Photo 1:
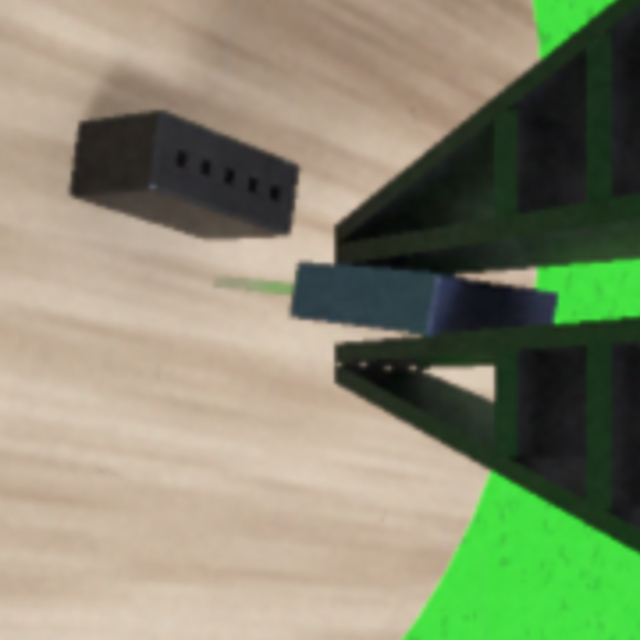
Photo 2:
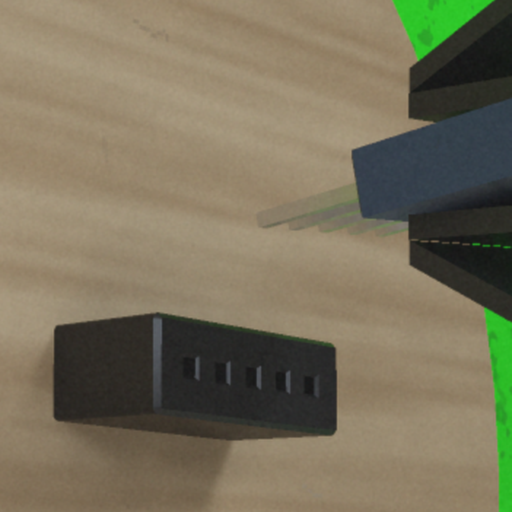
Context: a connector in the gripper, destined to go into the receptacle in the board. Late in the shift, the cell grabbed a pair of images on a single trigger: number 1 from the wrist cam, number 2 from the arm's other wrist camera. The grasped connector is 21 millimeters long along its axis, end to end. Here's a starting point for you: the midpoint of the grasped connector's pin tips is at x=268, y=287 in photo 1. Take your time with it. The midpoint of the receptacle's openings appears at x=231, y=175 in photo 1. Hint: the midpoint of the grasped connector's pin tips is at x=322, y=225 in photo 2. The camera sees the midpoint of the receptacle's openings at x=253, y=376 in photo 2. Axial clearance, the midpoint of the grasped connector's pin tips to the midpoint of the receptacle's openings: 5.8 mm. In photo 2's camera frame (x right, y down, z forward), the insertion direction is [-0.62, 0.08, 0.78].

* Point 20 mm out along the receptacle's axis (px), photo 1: x=437, y=156
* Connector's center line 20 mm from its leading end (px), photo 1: x=484, y=311
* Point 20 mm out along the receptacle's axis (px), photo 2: x=510, y=354
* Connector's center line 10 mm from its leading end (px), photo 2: x=448, y=189
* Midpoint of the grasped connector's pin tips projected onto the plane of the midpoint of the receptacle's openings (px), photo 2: x=255, y=236
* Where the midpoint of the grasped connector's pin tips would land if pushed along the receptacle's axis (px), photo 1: x=214, y=288
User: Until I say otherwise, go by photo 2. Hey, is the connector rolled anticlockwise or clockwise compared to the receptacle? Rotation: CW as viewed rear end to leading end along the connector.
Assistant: Anticlockwise
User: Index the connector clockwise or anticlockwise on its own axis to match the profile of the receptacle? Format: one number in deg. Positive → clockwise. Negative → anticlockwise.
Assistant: 5.9
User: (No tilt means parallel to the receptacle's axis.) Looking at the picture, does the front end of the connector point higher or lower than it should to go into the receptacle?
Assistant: lower
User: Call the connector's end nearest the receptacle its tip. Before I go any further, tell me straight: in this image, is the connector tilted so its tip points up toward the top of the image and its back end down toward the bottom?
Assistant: No
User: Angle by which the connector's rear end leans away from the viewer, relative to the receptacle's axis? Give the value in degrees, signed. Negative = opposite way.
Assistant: 0.9
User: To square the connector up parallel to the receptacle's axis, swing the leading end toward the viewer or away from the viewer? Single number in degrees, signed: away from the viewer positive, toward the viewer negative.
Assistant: 0.9
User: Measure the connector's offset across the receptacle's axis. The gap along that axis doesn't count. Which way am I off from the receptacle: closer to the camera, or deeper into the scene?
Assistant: Deeper into the scene.
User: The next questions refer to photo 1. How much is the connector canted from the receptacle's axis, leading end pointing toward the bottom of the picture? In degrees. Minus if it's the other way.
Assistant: -6.0
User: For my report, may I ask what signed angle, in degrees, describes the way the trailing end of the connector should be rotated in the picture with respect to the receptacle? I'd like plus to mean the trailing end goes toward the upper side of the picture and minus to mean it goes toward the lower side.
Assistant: +6.0°
